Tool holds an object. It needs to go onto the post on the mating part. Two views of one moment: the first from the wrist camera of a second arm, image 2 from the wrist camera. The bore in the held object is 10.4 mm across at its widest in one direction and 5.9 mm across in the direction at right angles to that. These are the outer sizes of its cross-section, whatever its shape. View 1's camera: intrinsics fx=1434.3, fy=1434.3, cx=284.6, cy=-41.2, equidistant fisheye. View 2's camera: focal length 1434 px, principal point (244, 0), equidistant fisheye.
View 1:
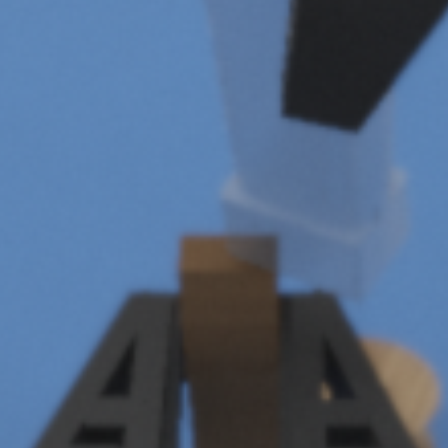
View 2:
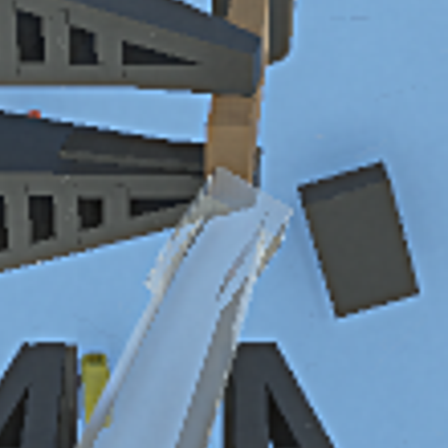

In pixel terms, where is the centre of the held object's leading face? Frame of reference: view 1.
(318, 243)
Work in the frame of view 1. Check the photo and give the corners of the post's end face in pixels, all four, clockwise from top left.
(180, 234), (278, 234), (278, 270), (177, 270)
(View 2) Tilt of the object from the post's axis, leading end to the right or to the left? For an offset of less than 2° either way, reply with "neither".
right
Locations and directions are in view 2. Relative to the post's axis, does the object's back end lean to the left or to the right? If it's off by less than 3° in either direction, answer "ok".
left
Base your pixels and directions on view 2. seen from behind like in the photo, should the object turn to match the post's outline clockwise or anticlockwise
anticlockwise
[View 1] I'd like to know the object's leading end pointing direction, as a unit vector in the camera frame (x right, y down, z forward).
[0.07, 0.80, 0.60]
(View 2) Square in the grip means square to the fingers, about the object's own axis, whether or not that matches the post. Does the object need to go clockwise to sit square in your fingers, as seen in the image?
No
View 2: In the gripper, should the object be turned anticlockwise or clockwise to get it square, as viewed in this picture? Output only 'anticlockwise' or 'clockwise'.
anticlockwise
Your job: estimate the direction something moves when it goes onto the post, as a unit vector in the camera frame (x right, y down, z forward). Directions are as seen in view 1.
[0.01, 0.86, 0.51]
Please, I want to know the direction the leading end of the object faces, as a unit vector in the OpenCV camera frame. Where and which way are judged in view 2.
[0.17, -0.30, 0.94]
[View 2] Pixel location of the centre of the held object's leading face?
(225, 231)
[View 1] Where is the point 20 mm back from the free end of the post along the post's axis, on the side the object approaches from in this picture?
(220, 84)
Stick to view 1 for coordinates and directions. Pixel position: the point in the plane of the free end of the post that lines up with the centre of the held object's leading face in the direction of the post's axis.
(318, 254)
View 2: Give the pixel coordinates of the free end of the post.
(228, 162)
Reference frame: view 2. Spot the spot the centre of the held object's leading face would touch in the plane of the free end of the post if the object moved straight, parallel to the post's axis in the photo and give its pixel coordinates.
(225, 226)
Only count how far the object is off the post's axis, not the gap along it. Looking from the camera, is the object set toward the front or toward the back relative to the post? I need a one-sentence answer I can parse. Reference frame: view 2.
It is set toward the back.
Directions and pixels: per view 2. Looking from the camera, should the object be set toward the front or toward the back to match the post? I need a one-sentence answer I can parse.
It should be set toward the front.
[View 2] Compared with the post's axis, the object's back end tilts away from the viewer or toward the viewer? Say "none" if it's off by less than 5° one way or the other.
none
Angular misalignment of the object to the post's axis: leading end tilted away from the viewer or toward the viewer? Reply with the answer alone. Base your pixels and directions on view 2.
away
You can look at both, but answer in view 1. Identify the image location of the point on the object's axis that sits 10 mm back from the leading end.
(312, 170)
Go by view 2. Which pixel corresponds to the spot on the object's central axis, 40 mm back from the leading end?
(149, 420)
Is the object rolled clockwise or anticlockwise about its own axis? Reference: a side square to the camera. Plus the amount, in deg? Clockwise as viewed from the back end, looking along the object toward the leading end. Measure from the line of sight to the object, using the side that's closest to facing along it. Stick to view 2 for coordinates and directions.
clockwise, 11°
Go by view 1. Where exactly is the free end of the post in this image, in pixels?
(228, 252)
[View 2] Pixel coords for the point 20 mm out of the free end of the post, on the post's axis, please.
(214, 251)
